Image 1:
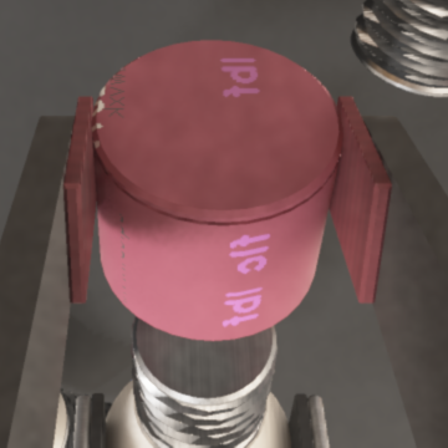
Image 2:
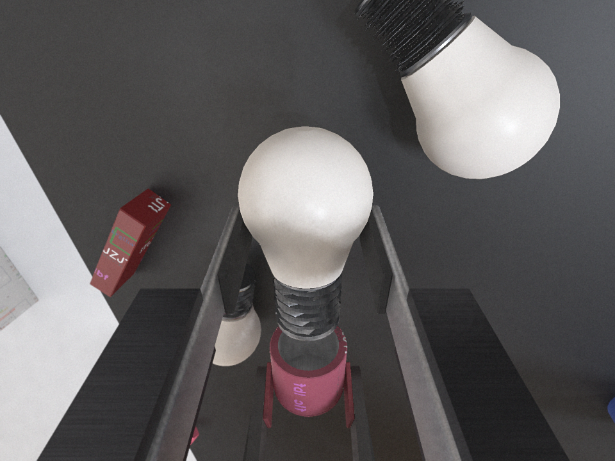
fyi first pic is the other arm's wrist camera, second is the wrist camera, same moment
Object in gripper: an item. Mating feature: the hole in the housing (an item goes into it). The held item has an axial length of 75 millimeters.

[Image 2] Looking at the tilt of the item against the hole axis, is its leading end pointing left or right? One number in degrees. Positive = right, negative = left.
1
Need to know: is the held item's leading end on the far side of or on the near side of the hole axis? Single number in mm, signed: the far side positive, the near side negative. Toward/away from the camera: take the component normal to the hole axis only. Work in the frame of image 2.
-4
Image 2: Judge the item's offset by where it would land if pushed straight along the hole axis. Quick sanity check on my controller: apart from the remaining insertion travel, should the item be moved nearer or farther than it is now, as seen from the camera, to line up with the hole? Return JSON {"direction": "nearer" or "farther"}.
{"direction": "farther"}
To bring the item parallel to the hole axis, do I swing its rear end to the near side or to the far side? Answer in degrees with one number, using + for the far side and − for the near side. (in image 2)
-3
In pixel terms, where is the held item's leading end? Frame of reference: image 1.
(204, 333)
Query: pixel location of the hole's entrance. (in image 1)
(207, 246)
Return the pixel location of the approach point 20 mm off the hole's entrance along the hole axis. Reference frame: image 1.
(203, 316)
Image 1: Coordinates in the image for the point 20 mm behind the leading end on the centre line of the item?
(200, 386)
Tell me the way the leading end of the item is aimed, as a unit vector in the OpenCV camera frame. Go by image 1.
[-0.01, -0.68, -0.73]
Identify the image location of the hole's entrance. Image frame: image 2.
(308, 343)
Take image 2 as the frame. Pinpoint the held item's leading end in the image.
(308, 317)
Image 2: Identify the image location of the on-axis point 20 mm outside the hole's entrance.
(308, 311)
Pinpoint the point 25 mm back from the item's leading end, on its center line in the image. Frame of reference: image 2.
(307, 267)
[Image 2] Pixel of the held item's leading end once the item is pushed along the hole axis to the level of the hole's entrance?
(308, 349)
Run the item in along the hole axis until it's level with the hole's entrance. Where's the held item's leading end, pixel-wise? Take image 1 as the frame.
(209, 265)
